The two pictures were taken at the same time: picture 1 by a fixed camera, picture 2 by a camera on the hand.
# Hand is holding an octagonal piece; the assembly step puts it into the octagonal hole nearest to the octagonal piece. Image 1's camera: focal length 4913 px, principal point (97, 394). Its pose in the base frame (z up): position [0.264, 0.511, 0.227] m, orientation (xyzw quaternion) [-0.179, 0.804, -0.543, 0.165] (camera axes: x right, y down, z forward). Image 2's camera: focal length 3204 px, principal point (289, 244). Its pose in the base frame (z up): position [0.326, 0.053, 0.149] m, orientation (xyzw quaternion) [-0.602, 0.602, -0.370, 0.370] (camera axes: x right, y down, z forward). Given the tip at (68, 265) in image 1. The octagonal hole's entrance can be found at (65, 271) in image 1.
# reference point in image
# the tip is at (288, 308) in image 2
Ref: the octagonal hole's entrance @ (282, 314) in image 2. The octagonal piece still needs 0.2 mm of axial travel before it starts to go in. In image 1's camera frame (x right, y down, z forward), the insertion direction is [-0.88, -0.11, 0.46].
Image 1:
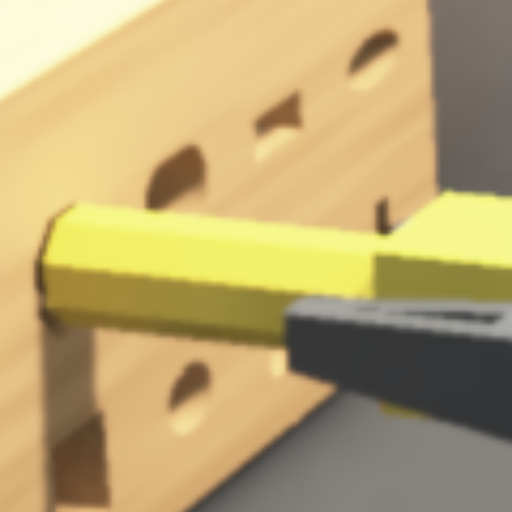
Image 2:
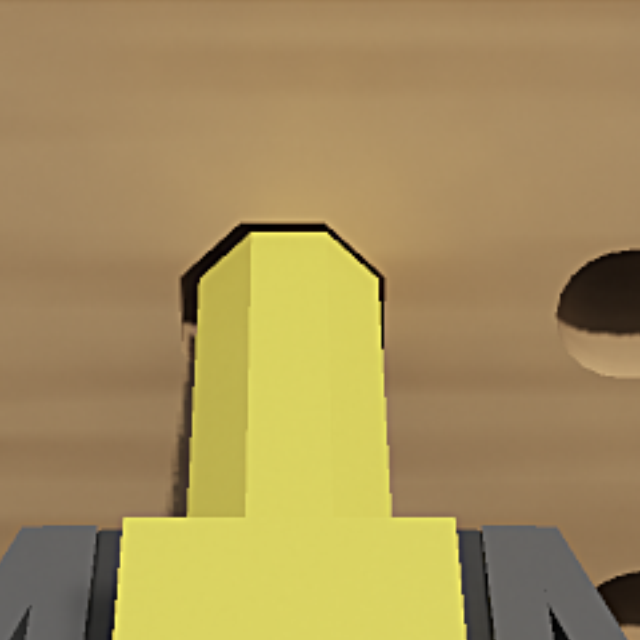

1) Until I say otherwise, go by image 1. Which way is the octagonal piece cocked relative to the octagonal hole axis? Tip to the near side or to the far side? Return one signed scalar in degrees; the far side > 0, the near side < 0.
0
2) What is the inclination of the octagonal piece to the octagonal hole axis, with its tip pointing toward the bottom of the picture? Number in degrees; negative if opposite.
0
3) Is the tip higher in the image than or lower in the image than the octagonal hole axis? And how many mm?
0.7 mm higher
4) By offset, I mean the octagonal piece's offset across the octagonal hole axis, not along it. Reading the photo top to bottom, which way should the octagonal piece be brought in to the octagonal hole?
Toward the bottom
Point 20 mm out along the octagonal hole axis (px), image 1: (222, 288)
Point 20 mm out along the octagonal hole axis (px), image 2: (281, 458)
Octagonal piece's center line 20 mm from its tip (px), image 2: (289, 452)
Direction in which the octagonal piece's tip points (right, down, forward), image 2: [0.00, -0.45, 0.89]
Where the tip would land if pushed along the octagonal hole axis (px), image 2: (288, 307)
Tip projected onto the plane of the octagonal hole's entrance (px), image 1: (67, 265)
